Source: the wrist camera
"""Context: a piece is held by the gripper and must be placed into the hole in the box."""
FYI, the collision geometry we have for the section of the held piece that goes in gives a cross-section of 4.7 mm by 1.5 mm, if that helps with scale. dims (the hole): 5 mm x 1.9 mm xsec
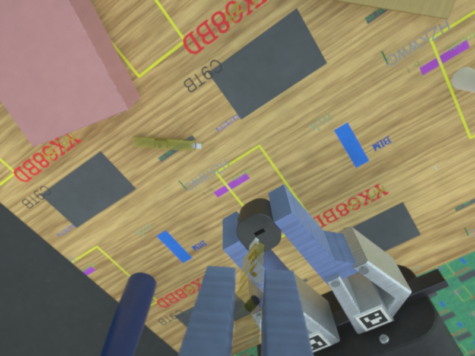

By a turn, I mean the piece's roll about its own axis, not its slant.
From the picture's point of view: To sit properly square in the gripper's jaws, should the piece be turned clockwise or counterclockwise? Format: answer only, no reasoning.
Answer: Counterclockwise

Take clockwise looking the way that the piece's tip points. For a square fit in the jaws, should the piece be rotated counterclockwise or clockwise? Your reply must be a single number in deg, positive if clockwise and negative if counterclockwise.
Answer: -30.9

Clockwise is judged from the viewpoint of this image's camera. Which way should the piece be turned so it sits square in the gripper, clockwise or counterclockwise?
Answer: Counterclockwise
